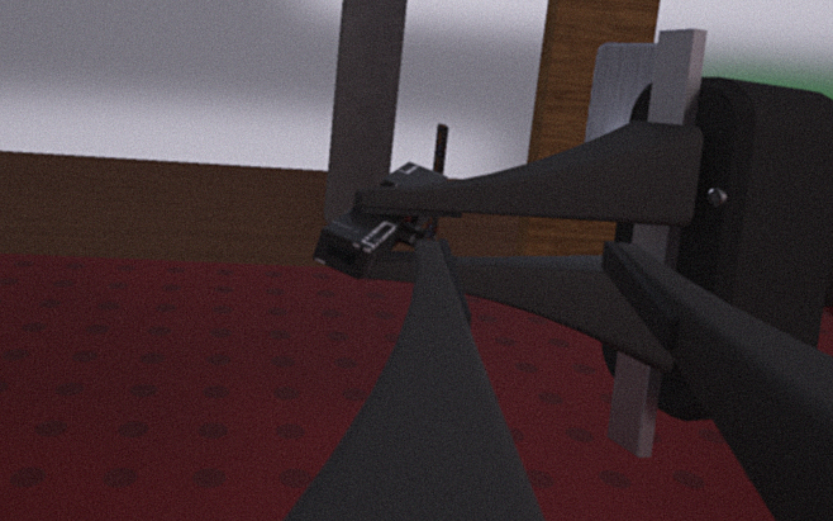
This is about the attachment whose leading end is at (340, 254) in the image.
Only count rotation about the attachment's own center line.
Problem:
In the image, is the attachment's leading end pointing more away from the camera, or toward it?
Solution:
Toward

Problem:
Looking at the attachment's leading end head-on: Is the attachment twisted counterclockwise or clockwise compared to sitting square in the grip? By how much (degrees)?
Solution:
14 deg clockwise

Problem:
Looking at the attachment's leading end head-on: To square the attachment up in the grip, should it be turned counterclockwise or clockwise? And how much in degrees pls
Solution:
14 deg counterclockwise
